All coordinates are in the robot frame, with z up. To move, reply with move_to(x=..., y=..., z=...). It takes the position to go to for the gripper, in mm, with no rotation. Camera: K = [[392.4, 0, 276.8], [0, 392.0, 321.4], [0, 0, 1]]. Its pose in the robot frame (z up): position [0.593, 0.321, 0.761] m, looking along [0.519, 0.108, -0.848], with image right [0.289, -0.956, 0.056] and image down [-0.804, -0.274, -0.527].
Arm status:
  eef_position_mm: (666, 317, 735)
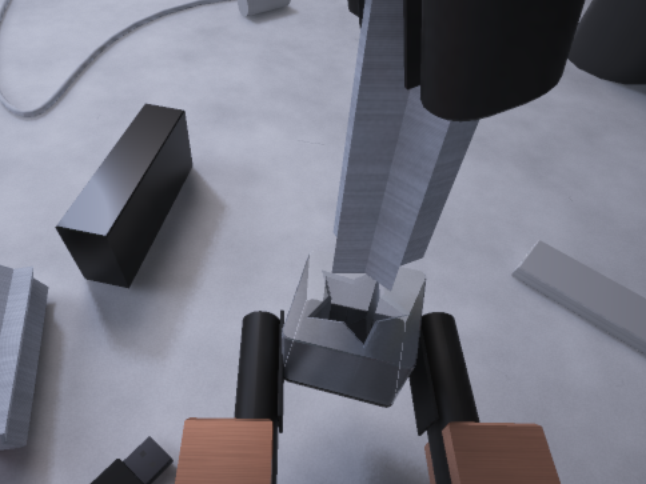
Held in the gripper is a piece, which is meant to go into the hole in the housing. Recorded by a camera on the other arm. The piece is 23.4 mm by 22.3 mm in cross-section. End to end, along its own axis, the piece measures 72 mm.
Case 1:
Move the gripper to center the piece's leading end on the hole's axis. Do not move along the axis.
move_to(x=661, y=318, z=735)
